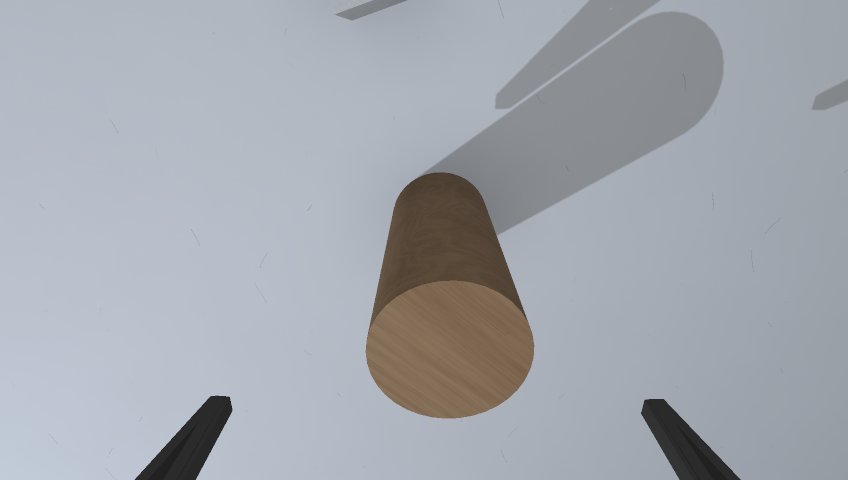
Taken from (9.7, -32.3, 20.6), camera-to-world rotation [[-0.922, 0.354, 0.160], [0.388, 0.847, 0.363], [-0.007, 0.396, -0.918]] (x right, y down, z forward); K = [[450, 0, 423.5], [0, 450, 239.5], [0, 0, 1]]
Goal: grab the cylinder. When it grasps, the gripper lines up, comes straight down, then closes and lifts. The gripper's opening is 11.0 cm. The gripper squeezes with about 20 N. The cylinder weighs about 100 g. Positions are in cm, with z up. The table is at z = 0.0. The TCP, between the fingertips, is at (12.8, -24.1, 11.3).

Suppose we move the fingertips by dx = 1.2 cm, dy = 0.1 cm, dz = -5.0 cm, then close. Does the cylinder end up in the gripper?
No
